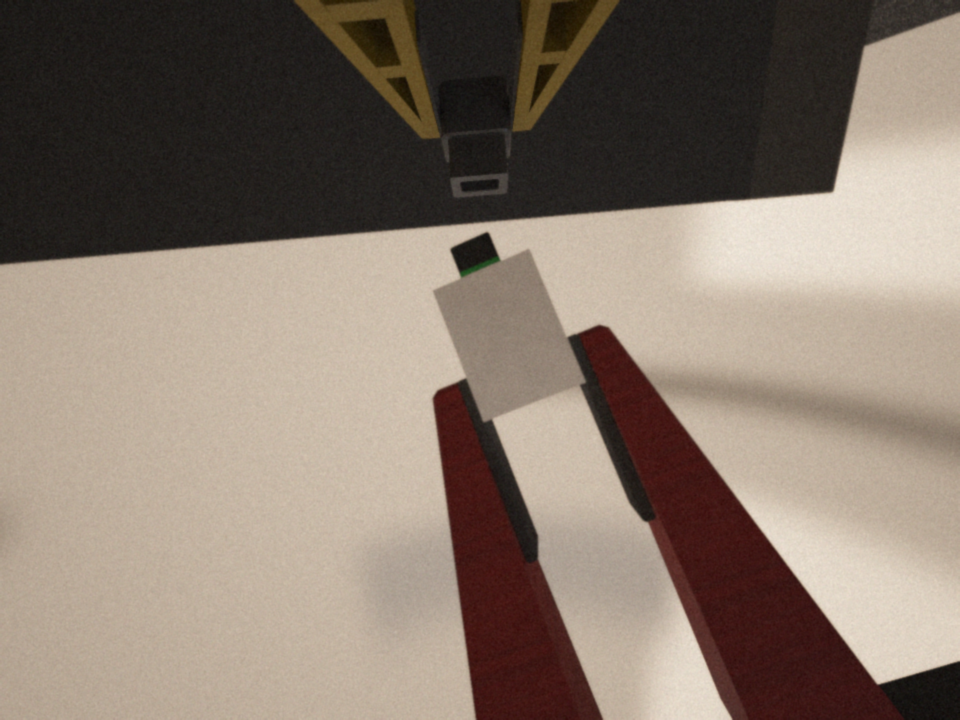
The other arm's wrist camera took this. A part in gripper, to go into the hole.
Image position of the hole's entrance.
(479, 186)
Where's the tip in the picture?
(470, 243)
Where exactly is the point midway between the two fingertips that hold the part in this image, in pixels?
(517, 359)
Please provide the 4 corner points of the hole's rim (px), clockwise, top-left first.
(460, 182), (498, 179), (498, 189), (462, 192)
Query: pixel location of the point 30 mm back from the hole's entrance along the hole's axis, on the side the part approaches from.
(487, 305)
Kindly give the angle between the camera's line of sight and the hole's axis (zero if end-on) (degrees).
61
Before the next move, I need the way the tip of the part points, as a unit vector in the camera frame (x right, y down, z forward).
[-0.37, -0.92, 0.10]
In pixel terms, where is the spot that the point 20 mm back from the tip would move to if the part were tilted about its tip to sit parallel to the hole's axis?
(476, 336)
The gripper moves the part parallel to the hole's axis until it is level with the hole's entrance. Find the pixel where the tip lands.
(464, 155)
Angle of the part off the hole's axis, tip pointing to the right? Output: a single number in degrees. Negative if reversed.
-18
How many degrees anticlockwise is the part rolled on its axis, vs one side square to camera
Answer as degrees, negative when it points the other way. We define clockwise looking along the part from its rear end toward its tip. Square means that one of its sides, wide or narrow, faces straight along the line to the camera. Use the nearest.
1
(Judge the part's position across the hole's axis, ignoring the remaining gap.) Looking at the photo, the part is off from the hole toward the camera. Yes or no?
Yes
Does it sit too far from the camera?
No.
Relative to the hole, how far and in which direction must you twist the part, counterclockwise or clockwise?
Twist it 6° clockwise.
